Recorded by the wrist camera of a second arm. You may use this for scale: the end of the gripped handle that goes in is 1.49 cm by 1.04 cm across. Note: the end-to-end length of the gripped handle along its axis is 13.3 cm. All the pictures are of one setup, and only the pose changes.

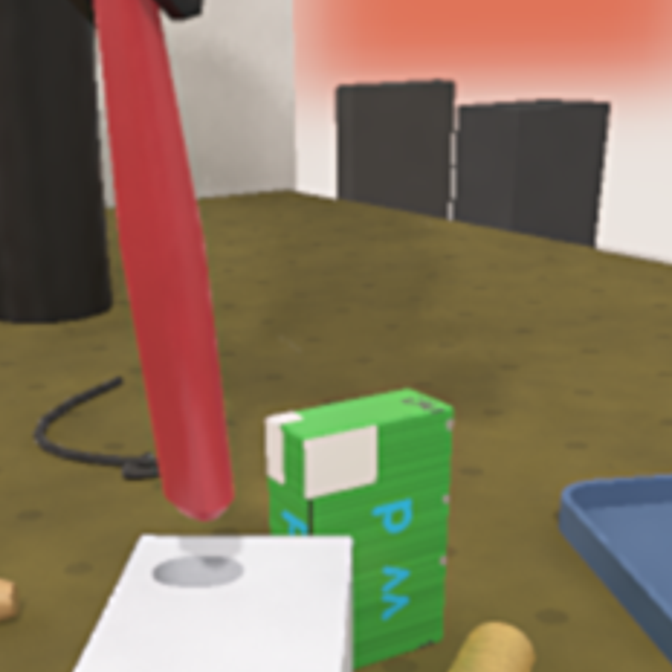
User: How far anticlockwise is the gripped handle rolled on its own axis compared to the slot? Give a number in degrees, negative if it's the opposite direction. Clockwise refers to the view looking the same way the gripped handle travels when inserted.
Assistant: -32

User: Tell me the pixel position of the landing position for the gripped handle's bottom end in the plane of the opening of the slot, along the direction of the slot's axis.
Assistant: [206, 573]

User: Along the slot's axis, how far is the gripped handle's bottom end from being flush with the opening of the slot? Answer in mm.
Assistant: 14 mm

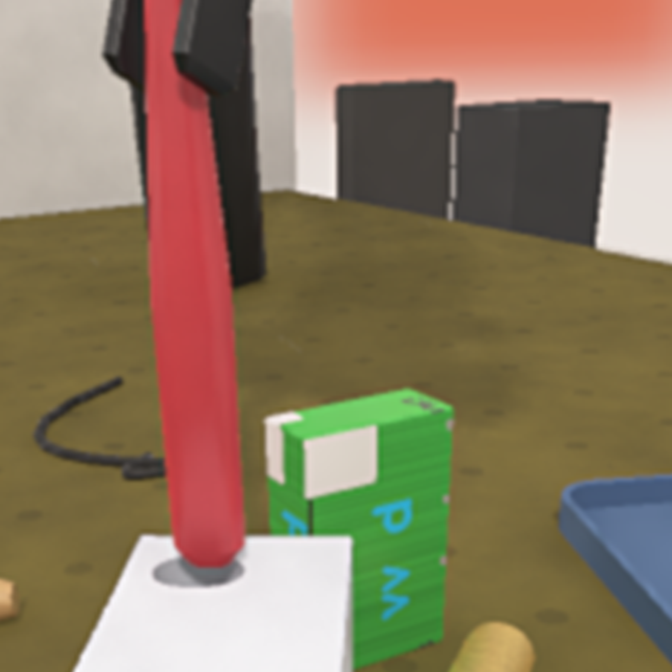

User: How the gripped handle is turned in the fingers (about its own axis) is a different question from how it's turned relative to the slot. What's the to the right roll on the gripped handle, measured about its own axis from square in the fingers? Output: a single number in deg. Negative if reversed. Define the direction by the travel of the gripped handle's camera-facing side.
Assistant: +29

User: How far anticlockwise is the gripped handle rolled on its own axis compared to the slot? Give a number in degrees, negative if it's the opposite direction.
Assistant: -2

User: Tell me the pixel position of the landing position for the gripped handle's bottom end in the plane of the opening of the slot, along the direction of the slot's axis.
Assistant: [210, 561]

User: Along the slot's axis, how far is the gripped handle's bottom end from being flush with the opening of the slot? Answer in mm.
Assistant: 0 mm

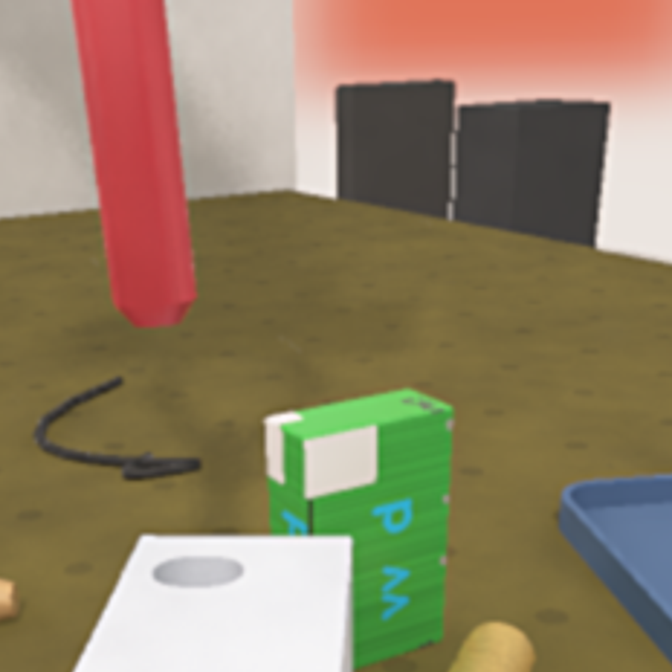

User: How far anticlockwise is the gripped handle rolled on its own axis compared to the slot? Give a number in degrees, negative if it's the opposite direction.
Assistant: 0

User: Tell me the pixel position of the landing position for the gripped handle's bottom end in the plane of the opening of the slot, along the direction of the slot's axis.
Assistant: [180, 574]

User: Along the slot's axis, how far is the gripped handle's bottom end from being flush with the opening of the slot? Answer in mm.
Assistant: 50 mm

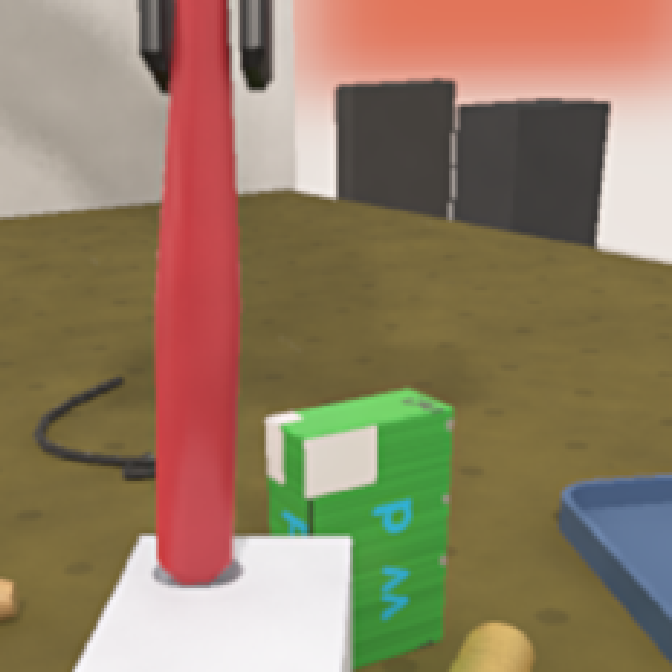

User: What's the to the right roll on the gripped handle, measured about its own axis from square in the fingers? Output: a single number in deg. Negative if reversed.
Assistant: +22

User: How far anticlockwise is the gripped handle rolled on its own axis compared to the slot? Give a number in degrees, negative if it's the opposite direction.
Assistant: +22

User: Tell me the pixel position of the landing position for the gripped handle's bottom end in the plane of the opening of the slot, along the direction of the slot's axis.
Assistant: [195, 582]

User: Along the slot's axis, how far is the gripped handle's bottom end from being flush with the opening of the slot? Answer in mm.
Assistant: 1 mm

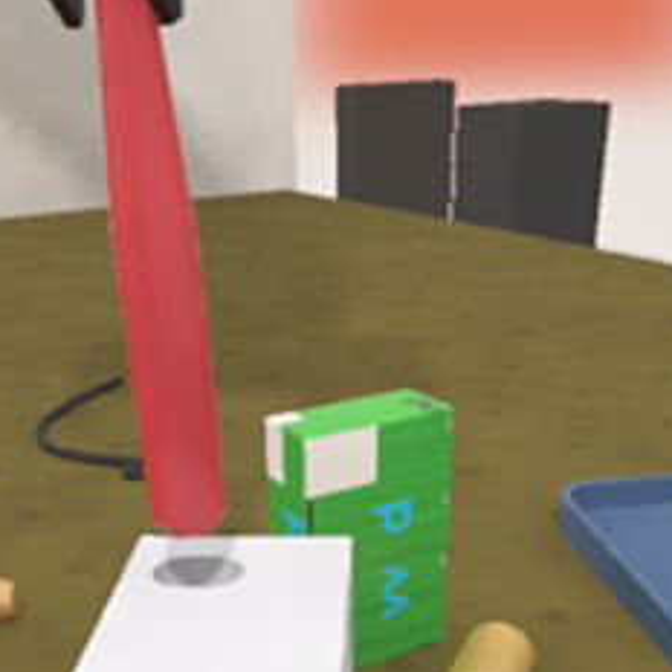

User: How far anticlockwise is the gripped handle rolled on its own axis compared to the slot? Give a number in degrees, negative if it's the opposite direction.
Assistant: +30

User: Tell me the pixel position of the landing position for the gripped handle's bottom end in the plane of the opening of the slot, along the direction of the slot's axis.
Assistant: [195, 578]

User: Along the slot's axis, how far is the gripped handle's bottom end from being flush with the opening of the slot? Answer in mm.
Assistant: 11 mm

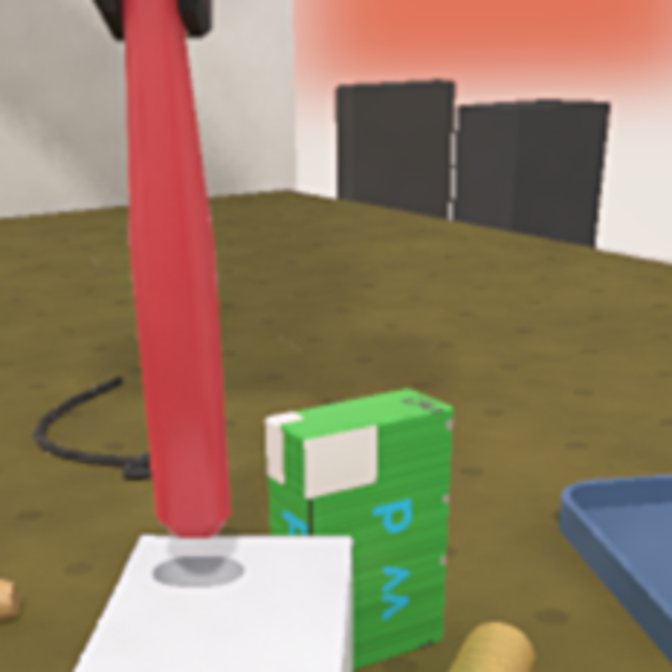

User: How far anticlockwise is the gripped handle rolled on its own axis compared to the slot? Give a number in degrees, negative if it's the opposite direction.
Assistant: 0

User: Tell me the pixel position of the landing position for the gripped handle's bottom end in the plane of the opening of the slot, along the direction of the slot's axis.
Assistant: [198, 571]

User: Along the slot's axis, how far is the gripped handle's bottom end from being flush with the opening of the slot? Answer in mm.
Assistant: 9 mm
